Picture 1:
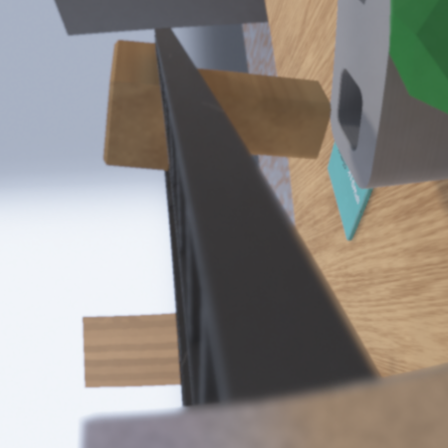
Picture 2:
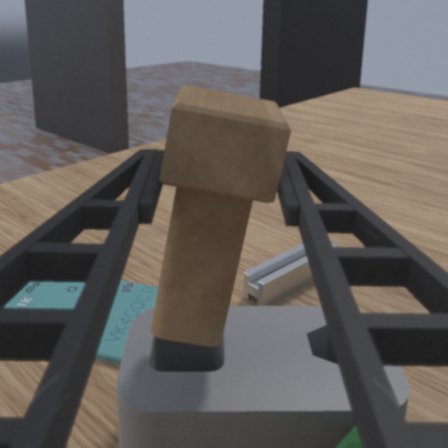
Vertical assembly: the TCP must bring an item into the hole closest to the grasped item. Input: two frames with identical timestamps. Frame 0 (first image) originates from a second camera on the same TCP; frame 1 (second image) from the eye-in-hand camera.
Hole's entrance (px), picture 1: [349, 108]
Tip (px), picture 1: [316, 119]
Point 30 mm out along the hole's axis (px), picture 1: [242, 116]
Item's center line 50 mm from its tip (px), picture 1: [127, 101]
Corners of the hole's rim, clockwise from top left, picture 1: [341, 64], [363, 94], [355, 155], [336, 120]
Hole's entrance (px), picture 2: [188, 344]
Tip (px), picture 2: [187, 319]
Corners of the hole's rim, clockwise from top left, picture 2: [156, 321], [223, 321], [225, 370], [148, 370]
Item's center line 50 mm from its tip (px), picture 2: [227, 123]
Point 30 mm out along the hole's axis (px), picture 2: [188, 239]
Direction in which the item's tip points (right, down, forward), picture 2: [-0.19, 0.95, 0.25]
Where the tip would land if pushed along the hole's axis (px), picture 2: [188, 356]
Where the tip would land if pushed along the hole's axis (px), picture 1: [354, 116]
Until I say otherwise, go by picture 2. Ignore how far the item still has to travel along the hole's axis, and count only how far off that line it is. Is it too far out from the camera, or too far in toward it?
Too far in toward the camera, 4.5 mm.
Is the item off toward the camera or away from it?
toward
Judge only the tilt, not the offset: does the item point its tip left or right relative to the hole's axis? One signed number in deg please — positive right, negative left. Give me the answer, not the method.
-10.0
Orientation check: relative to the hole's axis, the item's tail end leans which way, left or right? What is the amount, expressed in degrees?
Right, 10.0°
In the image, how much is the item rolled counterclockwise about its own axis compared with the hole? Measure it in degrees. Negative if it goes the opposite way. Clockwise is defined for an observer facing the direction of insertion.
-1.2
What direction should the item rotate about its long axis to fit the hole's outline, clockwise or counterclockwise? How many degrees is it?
Counterclockwise, 1.2°
